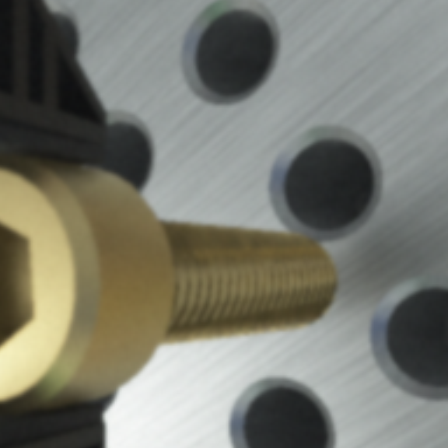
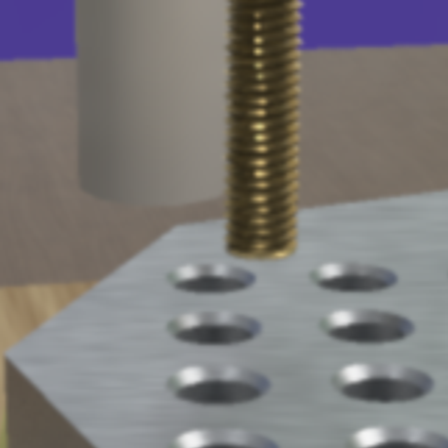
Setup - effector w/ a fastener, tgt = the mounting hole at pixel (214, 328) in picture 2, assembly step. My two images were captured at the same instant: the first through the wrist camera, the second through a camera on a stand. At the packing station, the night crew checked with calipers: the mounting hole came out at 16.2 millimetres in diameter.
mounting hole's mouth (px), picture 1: (323, 183)
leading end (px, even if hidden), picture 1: (292, 281)
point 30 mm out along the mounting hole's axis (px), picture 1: (248, 165)
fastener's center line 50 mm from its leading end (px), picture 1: (123, 283)
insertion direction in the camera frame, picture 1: [0.60, 0.00, 0.80]
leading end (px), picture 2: (260, 250)
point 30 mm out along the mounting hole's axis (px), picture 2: (214, 188)
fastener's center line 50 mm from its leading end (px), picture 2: (262, 16)
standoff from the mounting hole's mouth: 12.4 mm
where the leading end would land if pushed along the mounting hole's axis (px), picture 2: (260, 305)
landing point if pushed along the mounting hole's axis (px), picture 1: (320, 281)

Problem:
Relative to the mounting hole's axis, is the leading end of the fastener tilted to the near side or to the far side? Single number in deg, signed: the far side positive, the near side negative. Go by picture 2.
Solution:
0

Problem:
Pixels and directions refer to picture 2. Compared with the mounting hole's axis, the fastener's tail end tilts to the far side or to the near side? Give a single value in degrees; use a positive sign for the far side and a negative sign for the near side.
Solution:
0

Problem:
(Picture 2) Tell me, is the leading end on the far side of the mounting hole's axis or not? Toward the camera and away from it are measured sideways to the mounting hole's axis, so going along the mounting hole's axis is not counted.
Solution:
yes

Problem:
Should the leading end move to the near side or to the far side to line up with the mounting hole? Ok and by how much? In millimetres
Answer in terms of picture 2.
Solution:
near side, 14.0 mm
